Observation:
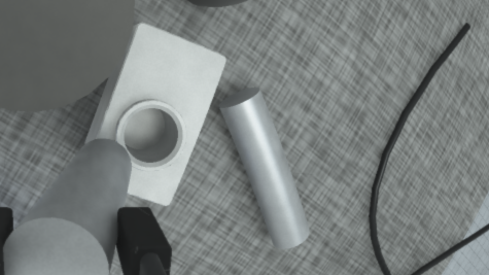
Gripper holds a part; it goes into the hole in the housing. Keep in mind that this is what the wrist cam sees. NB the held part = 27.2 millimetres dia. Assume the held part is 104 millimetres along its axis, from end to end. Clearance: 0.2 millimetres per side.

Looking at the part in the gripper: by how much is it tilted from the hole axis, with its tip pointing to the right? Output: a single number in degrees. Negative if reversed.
+11

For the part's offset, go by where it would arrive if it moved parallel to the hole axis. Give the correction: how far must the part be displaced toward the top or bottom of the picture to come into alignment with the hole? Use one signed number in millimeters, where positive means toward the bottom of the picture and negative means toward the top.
-12.7 mm

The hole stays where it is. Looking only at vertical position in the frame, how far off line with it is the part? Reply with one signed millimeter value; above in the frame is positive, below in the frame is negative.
-12.7 mm
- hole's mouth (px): (152, 136)
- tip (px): (103, 166)
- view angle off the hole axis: 15°
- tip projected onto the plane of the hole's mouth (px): (101, 161)
